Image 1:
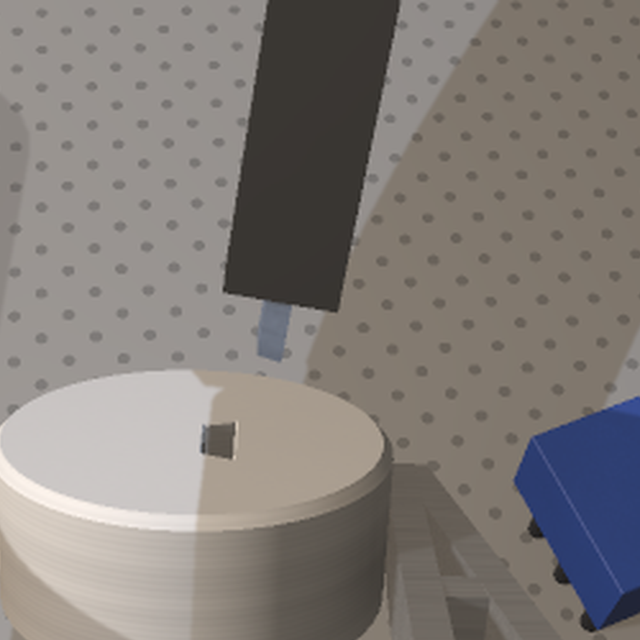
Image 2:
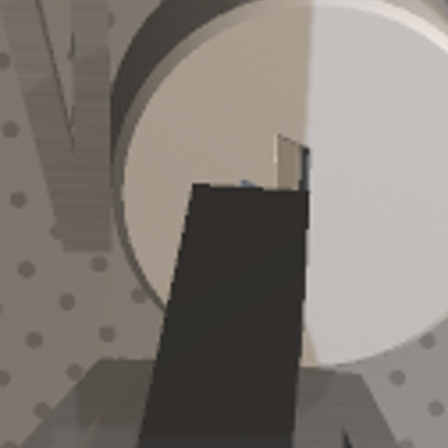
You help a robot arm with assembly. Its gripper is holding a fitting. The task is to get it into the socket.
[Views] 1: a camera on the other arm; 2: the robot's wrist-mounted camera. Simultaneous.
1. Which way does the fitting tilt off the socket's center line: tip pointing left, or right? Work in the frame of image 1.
Left

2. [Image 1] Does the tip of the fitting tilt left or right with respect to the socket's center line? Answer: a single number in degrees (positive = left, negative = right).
+8

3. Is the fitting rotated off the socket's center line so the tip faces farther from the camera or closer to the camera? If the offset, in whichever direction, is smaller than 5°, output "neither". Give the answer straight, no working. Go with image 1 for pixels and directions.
neither

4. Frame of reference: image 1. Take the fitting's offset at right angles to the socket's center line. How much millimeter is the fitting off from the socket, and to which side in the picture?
4.4 mm to the right

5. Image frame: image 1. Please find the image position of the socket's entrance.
x=218, y=438

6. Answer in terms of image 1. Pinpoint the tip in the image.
x=269, y=346

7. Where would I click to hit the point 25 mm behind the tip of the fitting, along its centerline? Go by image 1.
x=321, y=53

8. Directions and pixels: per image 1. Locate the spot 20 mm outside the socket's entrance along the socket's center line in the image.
x=221, y=222

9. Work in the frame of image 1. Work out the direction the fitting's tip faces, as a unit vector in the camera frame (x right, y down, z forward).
[-0.18, 0.86, 0.48]

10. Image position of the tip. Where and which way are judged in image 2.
x=253, y=222

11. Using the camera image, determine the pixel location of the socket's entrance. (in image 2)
x=291, y=185

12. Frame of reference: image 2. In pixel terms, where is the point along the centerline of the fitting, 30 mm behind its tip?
x=232, y=376

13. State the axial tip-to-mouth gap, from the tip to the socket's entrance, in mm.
9.1 mm

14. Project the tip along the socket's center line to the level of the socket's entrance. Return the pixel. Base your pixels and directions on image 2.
x=243, y=184

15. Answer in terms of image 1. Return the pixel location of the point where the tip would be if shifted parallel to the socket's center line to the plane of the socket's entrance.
x=266, y=440

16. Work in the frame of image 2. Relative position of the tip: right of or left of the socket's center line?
Left

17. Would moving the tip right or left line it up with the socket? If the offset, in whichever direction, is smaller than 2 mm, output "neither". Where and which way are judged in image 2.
Right

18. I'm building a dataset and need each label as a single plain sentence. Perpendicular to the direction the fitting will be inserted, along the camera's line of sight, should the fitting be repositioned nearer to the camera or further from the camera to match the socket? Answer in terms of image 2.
It should be repositioned further from the camera.

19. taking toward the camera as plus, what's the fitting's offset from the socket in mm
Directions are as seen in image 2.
+1.3 mm
